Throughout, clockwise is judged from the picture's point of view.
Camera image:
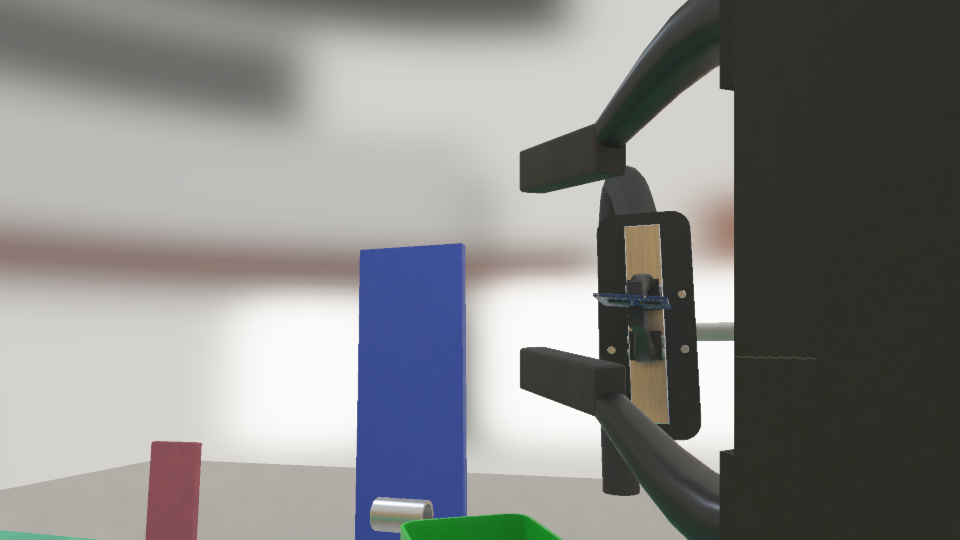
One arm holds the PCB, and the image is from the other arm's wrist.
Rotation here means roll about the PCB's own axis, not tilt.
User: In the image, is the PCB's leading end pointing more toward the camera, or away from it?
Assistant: Toward
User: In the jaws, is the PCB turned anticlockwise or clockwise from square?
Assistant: Clockwise
